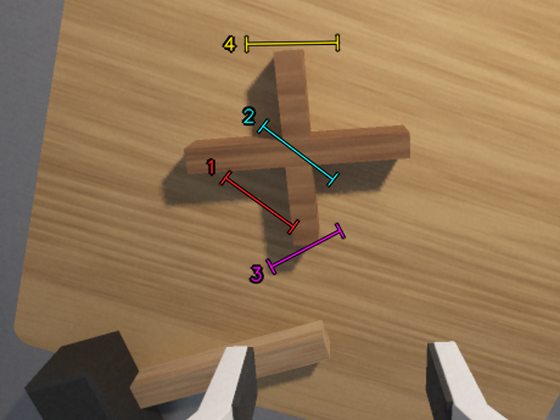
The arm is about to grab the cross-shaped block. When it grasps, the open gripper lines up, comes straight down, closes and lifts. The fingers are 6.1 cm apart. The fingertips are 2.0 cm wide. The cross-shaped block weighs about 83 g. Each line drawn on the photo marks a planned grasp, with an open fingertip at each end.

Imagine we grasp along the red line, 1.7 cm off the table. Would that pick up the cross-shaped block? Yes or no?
No
